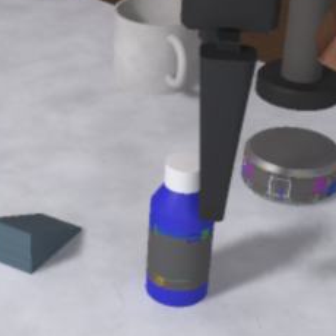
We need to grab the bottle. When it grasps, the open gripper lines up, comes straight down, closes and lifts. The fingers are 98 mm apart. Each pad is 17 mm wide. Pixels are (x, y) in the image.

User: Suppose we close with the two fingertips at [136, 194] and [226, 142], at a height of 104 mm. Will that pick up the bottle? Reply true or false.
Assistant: true
